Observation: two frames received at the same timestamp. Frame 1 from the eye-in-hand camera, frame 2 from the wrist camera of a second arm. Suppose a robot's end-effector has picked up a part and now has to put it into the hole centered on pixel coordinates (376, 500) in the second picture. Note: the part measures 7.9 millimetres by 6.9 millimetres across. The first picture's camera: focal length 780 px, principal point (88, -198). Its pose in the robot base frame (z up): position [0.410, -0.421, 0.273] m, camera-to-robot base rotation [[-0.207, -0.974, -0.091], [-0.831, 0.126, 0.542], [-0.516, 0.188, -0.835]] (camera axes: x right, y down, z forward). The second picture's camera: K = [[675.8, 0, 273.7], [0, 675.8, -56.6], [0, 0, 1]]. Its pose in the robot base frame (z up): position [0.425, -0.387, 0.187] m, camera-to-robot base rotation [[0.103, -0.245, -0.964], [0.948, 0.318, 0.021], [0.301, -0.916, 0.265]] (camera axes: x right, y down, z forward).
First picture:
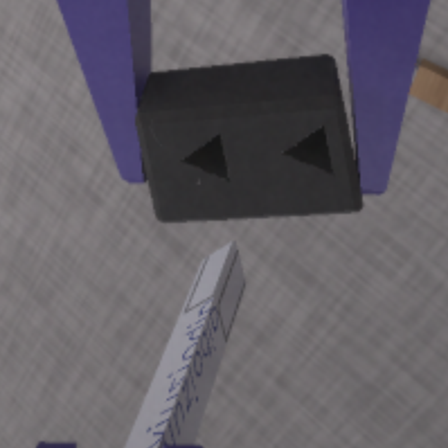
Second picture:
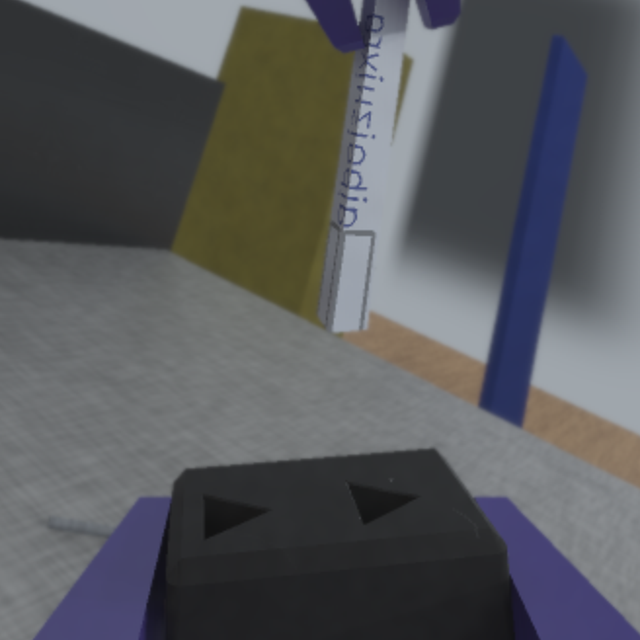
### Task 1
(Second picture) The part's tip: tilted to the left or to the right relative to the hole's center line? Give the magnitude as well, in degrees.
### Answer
left, 11°

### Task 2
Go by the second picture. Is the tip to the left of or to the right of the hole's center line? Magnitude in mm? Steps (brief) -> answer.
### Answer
Tip at (337, 325), hole at (376, 500)
Gap along the axis ≈ 18.8 mm
Pushed straight in, it lands at (343, 473)
Its miss has a component of 31.4 px to the left
Scale that way ≈ 7.43 px/mm
Offset = 31.4 / 7.43 = 4.2 mm
So: left, 4.2 mm

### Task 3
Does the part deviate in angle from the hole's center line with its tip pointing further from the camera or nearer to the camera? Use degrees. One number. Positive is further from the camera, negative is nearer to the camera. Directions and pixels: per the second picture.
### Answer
0

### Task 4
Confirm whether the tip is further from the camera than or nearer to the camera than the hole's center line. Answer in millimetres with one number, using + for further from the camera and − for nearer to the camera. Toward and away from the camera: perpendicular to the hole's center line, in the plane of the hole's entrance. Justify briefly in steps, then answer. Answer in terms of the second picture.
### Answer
The second picture: tip at (337, 325), hole at (376, 500)
The first picture: tip at (227, 261), hole at (210, 159)
Let g be the gap along the axis, d the offset away from the second picture's camera, and s the offset to the right in the second picture
s ≈ -4.2 mm
In the second picture it looks 19.7 mm out along the axis: 0.9 g + 0.43 d + 0.01 s = 19.7
In the first picture it looks 15.2 mm out along the axis: 0.53 g + 0.84 d + 0.08 s = 15.2
Solving: g = 18.8 mm, d = 6.7 mm
So: 6.7
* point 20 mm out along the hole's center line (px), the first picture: (202, 227)
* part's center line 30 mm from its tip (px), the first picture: (174, 406)
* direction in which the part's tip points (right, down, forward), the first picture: [0.41, -0.13, 0.91]
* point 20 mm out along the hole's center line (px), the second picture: (367, 330)
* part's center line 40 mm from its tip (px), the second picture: (375, 54)
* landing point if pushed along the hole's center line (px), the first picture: (232, 192)
